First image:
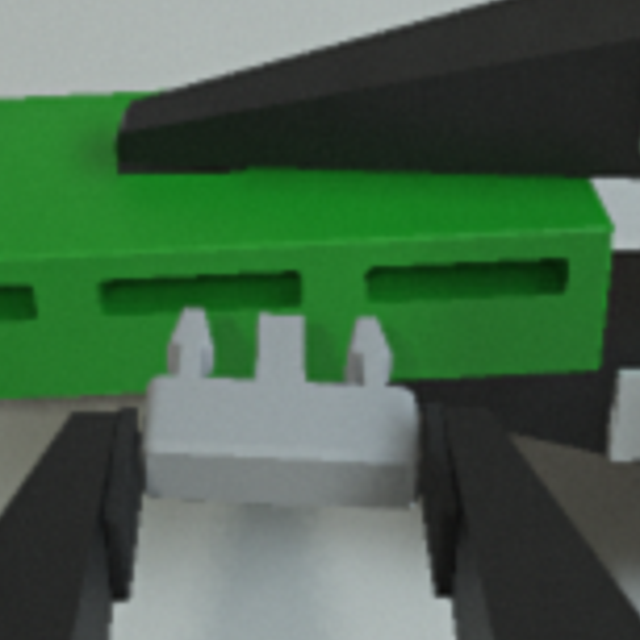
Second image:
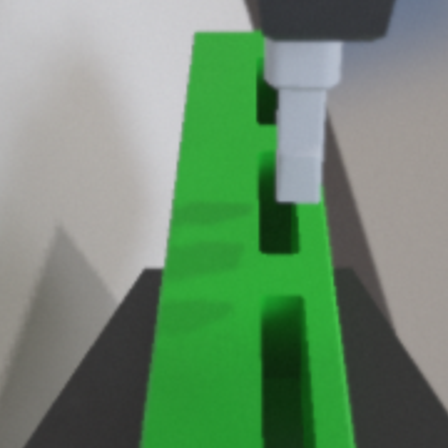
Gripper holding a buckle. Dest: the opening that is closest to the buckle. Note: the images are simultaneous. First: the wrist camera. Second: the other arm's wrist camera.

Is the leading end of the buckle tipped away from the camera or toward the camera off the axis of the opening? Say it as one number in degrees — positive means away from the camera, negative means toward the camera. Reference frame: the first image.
-0.1
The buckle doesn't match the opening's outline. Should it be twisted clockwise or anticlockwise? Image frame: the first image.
anticlockwise
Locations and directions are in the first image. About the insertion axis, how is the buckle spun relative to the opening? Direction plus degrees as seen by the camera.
CW 5.9°
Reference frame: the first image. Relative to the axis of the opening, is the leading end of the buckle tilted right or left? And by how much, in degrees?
1.5° right
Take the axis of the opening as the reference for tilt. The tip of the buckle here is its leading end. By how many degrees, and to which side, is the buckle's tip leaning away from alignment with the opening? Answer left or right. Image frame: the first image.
1.5 degrees, right
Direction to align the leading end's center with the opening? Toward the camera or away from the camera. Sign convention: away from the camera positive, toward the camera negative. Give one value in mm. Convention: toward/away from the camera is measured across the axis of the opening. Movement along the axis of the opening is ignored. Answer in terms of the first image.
3
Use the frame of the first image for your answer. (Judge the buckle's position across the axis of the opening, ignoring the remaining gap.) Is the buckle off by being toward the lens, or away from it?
Toward the lens, 3 mm.
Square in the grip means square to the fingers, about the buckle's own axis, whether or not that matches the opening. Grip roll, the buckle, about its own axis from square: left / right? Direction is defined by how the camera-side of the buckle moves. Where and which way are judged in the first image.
Right
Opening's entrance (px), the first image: (200, 293)
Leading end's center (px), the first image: (279, 331)
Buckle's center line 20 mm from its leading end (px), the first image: (280, 418)
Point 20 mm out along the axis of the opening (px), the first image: (198, 370)
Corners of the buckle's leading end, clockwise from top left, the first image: (182, 308), (377, 318), (373, 353), (181, 343)
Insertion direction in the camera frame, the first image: [-0.04, -0.55, 0.83]
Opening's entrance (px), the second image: (277, 198)
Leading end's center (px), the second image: (302, 152)
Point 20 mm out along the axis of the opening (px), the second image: (280, 89)
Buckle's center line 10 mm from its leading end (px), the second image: (305, 88)
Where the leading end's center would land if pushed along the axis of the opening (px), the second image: (298, 239)
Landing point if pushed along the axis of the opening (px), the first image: (275, 272)
